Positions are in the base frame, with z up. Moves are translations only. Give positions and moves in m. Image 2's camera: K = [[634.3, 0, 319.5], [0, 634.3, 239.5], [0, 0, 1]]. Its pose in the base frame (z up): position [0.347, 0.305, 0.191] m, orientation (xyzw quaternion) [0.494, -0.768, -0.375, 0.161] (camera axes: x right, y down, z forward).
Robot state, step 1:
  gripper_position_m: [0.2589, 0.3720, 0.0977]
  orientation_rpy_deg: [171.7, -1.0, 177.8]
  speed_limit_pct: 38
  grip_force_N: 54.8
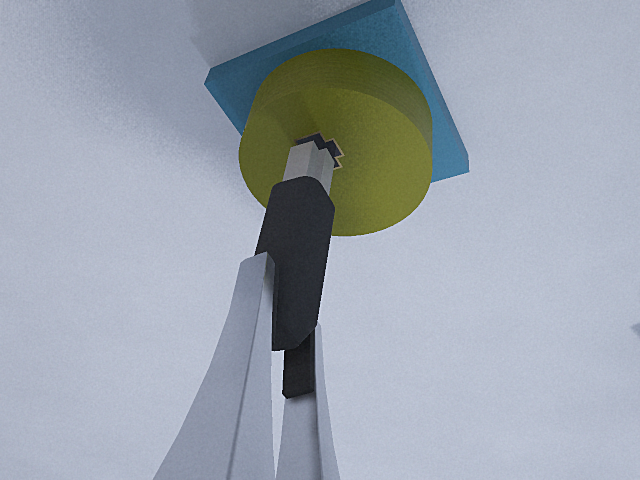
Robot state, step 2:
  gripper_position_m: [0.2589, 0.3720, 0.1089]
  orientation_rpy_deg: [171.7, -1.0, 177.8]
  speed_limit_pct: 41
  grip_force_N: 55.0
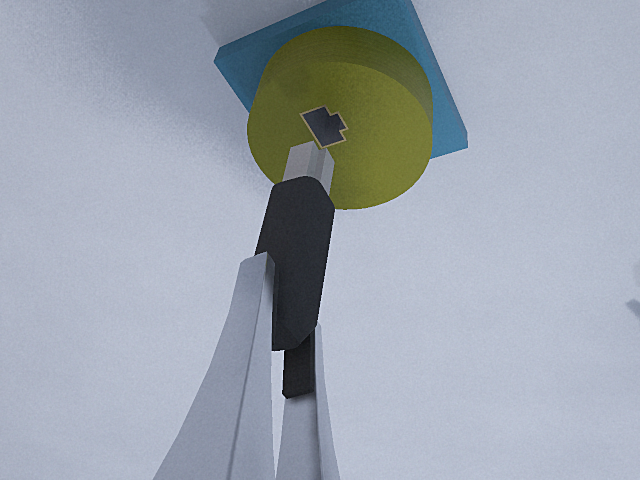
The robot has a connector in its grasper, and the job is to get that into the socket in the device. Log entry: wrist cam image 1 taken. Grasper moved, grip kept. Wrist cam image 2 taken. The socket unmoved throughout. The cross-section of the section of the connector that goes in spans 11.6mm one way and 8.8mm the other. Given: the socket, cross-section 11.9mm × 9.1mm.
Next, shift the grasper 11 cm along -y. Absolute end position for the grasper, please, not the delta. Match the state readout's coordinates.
[0.2589, 0.2620, 0.1089]

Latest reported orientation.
[171.7, -1.0, 177.8]
